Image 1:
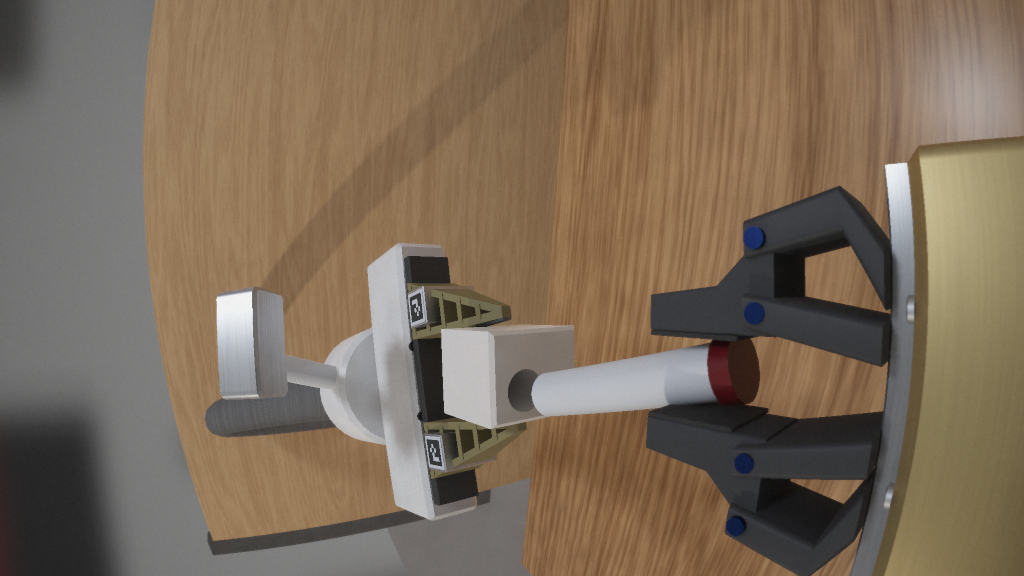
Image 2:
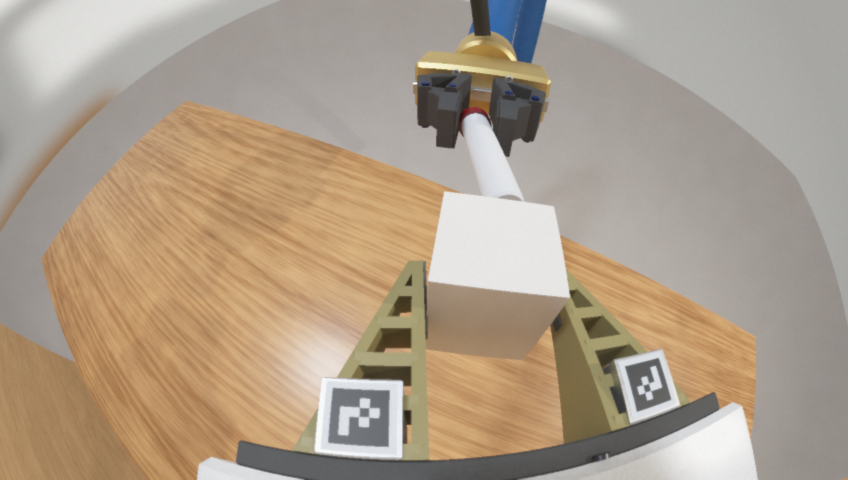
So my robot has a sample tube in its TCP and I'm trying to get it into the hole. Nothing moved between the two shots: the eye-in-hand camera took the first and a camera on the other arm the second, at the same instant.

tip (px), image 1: (546, 394)
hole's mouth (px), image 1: (525, 390)
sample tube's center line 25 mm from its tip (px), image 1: (600, 388)
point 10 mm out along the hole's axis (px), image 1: (543, 394)
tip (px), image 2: (505, 208)
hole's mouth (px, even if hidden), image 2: (506, 230)
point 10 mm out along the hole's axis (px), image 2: (506, 211)
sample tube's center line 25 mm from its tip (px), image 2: (492, 170)
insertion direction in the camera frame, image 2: [-0.16, 0.73, -0.67]
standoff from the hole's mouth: 11.5 mm
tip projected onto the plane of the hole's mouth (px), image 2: (506, 231)
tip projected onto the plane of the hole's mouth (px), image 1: (525, 390)

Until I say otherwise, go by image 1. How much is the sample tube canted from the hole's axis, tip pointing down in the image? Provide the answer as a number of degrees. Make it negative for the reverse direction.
11

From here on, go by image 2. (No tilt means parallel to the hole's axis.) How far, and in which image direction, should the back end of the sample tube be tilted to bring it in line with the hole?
11° to the right

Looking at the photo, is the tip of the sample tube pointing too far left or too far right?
It's pointing too far right.
